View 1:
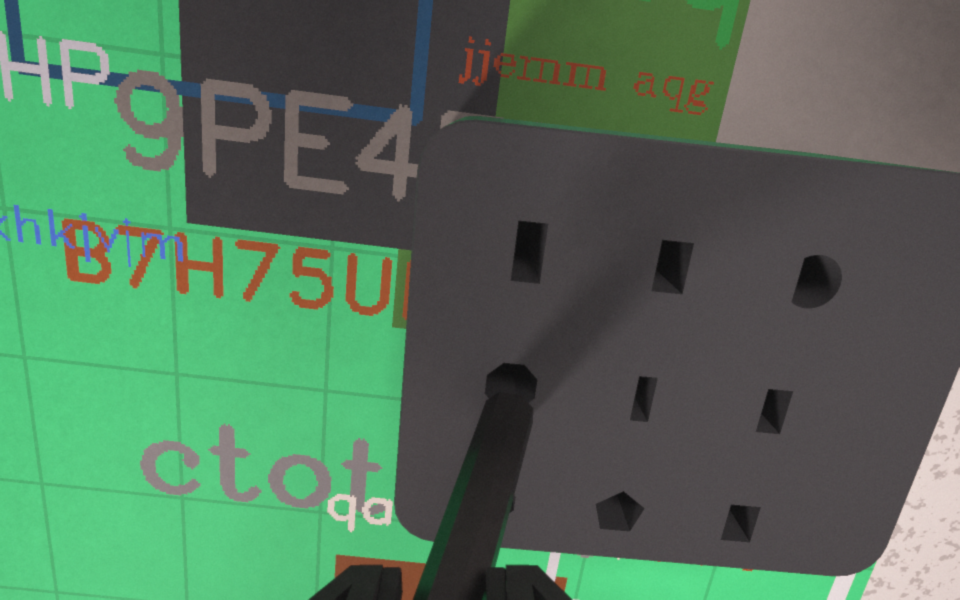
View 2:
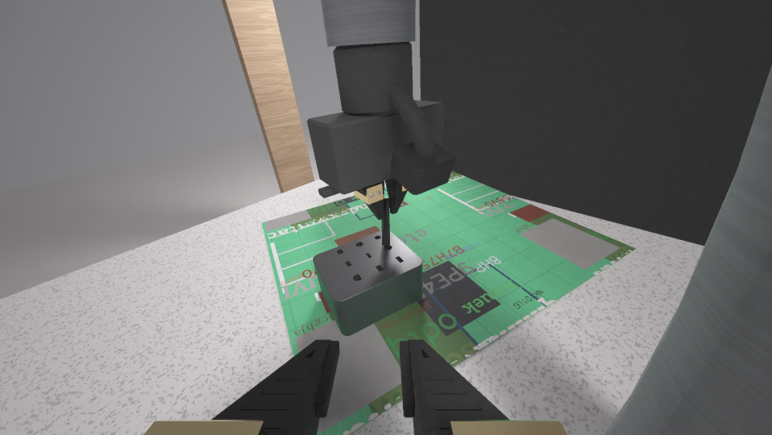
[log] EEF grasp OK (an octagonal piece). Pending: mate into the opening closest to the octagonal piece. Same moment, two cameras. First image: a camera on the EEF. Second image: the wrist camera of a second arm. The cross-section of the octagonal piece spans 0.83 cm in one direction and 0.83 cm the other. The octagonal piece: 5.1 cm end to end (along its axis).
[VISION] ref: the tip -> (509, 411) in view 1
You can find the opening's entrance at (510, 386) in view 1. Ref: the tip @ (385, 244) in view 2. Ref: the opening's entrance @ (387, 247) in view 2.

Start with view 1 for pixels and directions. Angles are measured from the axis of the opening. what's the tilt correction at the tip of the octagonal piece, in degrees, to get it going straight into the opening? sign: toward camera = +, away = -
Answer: -13.3°

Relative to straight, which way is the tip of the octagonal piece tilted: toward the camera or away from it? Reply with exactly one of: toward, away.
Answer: toward

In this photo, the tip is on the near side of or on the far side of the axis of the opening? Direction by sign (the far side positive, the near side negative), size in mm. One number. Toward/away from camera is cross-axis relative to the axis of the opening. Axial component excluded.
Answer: 4

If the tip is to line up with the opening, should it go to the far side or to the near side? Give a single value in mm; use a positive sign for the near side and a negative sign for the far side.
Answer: 4

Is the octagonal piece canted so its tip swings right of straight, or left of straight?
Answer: Right
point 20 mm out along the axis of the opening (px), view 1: (518, 451)
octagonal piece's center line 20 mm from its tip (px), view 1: (479, 506)
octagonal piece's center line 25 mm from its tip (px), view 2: (385, 222)
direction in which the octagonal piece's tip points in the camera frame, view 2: [0.01, 0.99, 0.17]
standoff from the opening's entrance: 2 mm
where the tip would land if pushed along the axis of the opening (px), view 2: (386, 245)
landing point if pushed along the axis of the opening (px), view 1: (509, 406)

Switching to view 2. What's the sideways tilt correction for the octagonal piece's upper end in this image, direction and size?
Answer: Left, 4.9°
